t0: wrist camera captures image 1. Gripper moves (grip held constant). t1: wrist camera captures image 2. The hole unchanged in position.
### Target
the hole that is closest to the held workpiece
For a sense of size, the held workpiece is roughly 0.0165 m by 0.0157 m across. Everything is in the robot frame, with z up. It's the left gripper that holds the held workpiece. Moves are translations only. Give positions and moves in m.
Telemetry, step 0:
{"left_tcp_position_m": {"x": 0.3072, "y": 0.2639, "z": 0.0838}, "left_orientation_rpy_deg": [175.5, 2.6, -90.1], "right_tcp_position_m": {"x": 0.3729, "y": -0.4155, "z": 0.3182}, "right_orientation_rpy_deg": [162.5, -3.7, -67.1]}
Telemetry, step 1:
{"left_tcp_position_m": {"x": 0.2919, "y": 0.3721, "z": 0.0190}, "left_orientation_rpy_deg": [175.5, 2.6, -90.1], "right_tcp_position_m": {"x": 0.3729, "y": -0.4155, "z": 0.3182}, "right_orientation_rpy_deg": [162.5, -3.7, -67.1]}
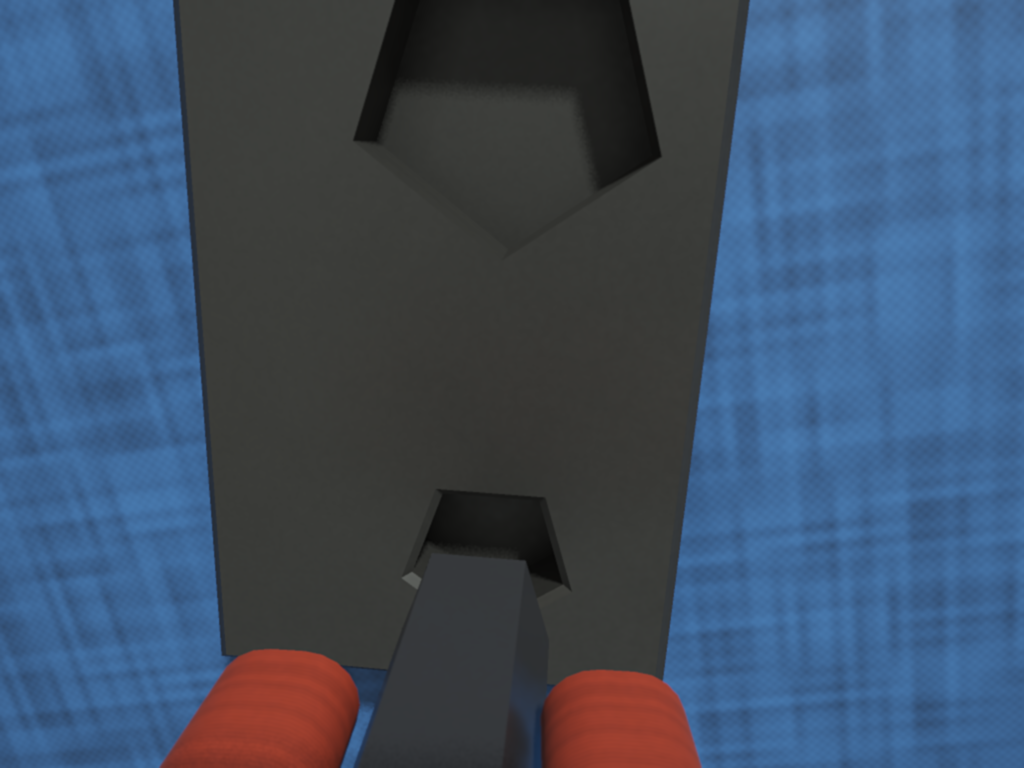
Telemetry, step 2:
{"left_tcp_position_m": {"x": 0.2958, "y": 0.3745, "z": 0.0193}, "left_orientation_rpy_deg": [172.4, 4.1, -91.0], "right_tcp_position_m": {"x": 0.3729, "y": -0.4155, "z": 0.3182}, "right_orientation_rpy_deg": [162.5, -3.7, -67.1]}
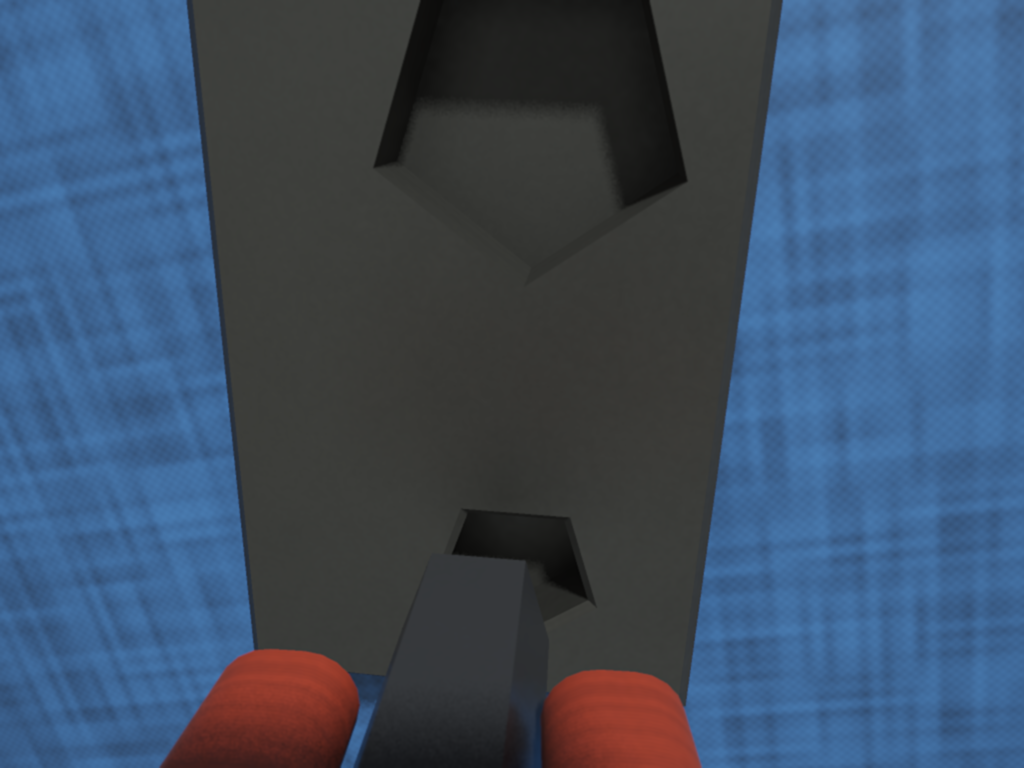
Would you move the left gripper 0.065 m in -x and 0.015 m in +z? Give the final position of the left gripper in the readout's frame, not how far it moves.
{"x": 0.2308, "y": 0.3745, "z": 0.0343}
